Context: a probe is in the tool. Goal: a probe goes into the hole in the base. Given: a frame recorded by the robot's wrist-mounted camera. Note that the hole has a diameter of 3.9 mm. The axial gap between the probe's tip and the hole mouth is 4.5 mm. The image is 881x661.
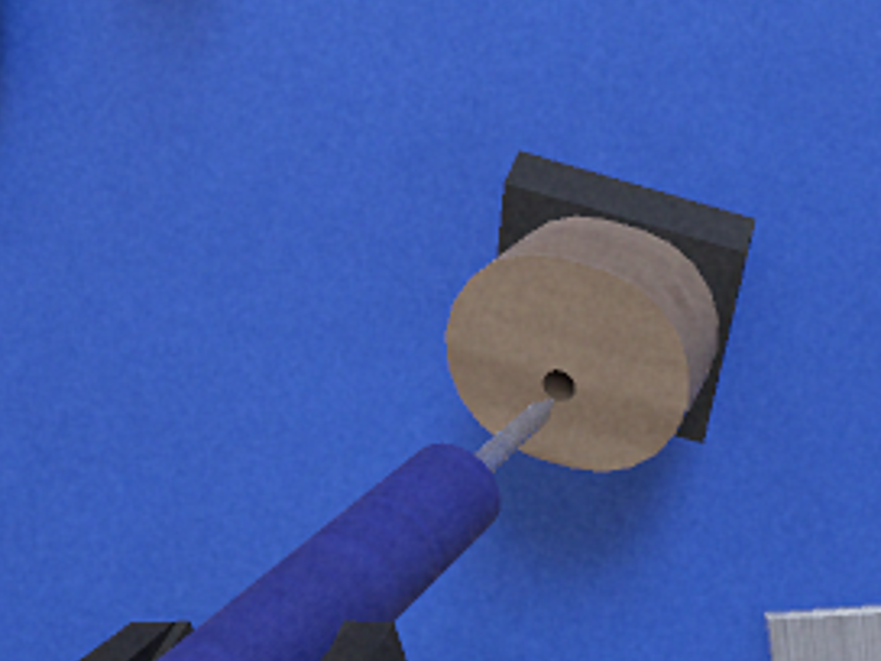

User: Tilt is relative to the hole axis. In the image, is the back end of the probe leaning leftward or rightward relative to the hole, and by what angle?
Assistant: Leftward, 6°
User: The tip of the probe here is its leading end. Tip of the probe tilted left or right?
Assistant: Right
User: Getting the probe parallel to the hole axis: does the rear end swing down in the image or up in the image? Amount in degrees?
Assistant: Up, 1°
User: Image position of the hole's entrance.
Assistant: [559, 386]
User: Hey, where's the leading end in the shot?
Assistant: [553, 400]
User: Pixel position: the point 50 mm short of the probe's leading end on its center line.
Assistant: [283, 643]
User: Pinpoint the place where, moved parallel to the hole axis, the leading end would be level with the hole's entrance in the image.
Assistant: [565, 386]
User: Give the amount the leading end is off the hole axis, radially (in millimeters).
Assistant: 0.7 mm
